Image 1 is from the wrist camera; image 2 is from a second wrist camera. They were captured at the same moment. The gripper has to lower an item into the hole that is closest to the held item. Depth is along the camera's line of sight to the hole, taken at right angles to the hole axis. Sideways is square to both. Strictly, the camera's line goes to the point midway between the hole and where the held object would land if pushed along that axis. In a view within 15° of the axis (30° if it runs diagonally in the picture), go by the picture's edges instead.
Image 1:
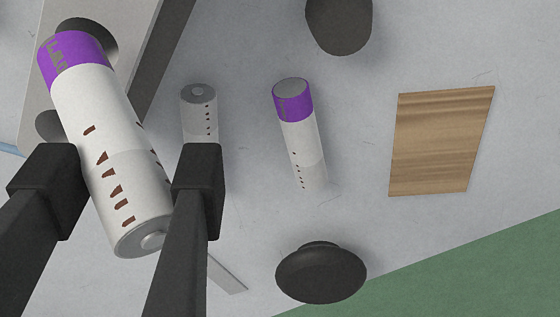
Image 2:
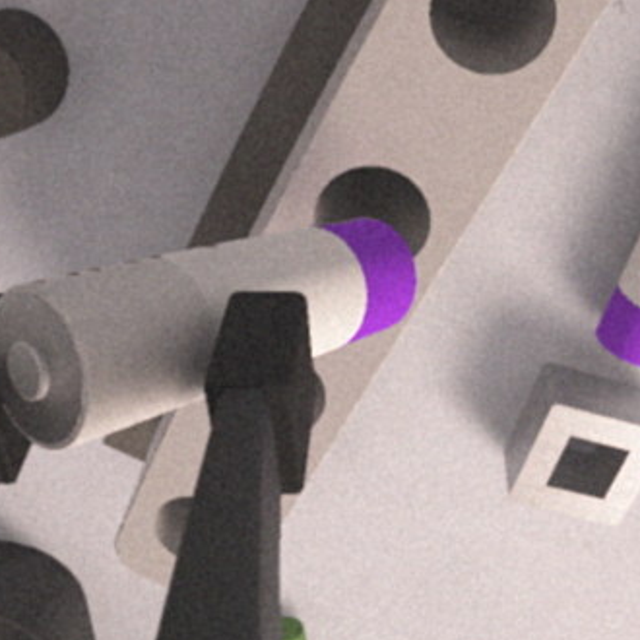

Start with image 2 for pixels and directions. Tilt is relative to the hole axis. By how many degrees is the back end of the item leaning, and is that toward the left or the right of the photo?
31.8°, toward the left.
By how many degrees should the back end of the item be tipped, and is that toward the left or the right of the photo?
31.8°, toward the right.
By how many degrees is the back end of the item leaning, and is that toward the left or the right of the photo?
31.8°, toward the left.
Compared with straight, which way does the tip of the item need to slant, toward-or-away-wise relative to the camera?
Toward the camera
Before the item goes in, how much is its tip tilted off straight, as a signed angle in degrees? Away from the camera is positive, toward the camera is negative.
+12.0°
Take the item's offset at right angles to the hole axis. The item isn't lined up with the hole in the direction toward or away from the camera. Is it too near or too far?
Too far
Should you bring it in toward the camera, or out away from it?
In toward the camera
